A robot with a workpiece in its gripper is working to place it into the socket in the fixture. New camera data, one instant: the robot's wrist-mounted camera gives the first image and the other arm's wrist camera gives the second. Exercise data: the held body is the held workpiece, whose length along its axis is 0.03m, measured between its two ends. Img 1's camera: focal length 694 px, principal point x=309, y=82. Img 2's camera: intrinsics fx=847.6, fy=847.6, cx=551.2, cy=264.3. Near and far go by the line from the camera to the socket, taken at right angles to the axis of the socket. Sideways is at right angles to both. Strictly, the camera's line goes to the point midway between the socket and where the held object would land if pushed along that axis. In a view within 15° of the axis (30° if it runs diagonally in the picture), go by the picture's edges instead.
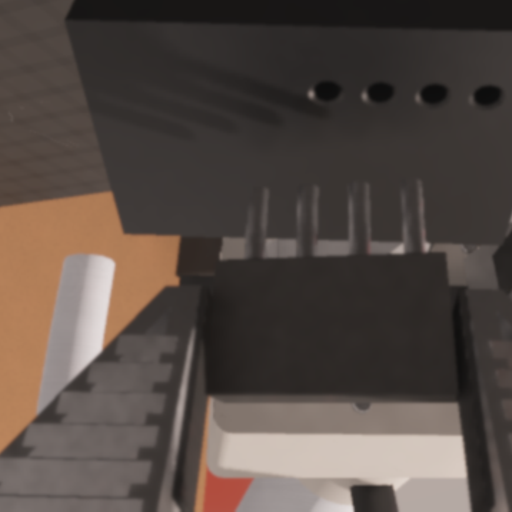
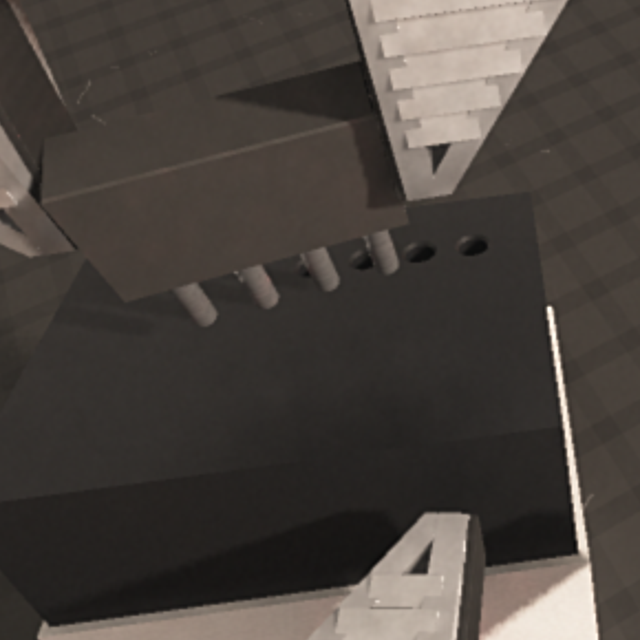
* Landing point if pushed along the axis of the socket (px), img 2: x=310, y=326
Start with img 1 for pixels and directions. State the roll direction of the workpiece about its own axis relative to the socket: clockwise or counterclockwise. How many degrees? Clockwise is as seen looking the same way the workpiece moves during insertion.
11 degrees counterclockwise
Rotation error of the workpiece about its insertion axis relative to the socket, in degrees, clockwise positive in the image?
-11
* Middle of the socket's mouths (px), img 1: x=406, y=95
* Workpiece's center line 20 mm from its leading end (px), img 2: x=244, y=192
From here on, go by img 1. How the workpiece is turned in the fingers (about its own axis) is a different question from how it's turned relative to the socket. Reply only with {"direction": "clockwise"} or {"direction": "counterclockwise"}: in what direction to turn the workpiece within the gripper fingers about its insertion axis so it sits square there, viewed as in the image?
{"direction": "clockwise"}
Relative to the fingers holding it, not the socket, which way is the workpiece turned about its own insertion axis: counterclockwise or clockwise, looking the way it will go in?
Counterclockwise
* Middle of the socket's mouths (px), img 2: x=392, y=255
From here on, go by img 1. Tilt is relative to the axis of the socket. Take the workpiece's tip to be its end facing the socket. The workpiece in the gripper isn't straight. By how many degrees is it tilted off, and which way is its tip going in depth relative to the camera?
17°, tip toward the camera
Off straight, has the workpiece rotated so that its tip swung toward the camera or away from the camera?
Toward the camera
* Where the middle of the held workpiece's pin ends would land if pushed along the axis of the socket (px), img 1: x=333, y=155
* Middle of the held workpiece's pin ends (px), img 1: x=333, y=186
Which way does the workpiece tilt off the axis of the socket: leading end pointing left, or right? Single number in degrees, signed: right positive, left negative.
1
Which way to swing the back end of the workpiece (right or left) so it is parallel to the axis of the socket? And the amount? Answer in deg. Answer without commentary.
1 degree right
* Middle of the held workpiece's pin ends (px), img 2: x=297, y=290
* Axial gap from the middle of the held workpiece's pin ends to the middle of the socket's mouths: 0.006 m
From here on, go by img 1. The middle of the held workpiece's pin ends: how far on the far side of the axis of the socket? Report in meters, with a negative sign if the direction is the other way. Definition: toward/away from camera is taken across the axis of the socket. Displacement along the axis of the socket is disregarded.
0.013
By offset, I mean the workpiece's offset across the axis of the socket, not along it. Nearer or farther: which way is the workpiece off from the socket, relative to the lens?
Farther
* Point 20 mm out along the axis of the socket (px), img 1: x=419, y=202
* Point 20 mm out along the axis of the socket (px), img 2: x=362, y=137
